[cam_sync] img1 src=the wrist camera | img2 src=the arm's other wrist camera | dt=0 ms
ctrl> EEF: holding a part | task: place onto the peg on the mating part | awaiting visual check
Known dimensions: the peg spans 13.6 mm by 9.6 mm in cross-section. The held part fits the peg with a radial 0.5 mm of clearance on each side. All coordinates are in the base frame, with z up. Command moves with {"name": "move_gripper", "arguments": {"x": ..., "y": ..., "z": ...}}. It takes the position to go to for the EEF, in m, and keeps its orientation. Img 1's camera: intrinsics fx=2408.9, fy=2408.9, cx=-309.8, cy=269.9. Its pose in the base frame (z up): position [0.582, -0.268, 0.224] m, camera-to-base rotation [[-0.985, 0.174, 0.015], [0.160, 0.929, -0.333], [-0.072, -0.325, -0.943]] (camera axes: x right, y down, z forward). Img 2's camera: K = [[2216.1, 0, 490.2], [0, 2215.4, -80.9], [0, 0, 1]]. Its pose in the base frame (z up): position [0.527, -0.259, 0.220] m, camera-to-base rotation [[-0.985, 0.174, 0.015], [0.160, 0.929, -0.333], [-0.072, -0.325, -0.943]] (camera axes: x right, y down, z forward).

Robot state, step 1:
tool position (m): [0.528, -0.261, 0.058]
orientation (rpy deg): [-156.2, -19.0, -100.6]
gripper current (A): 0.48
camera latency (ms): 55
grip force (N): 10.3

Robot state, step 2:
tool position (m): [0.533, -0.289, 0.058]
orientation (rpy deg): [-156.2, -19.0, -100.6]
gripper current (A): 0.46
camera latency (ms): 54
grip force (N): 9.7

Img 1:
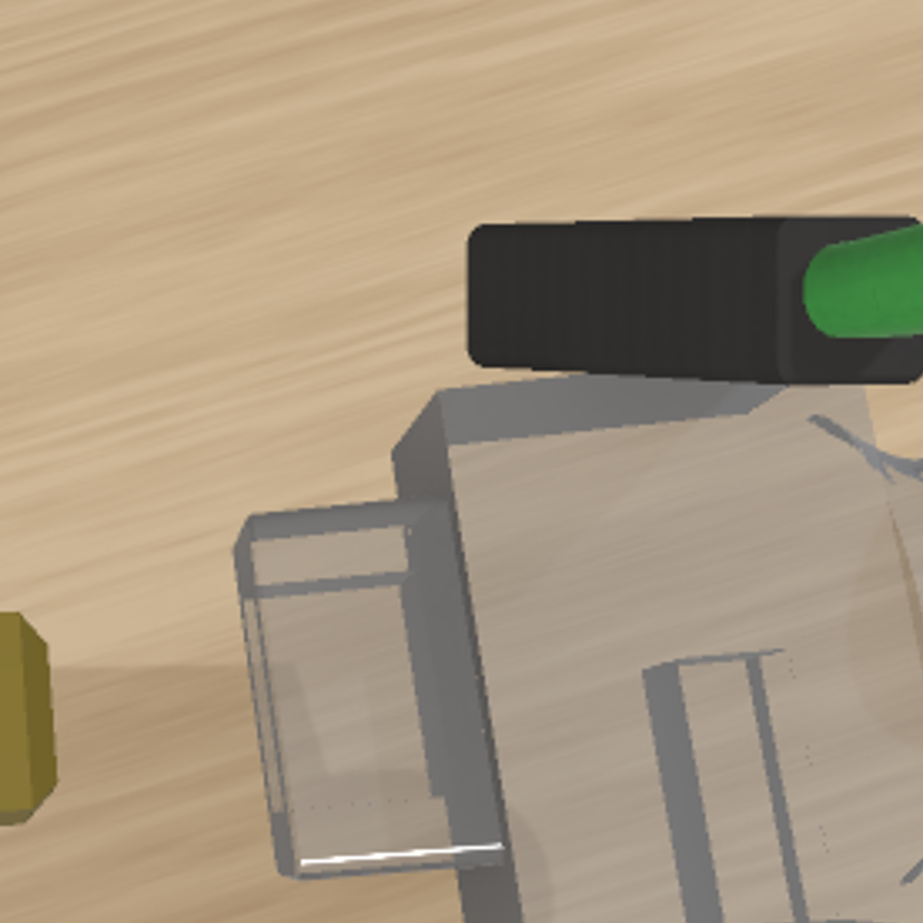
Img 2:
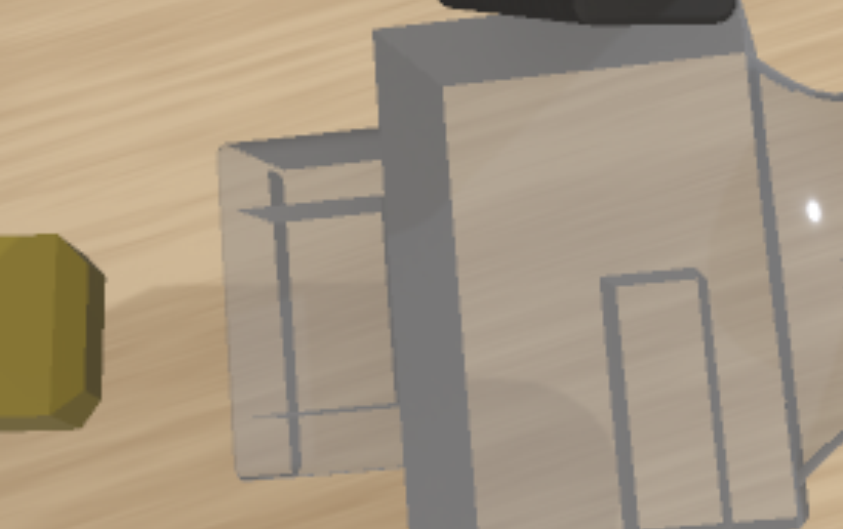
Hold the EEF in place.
{"name": "move_gripper", "arguments": {"x": 0.533, "y": -0.289, "z": 0.058}}
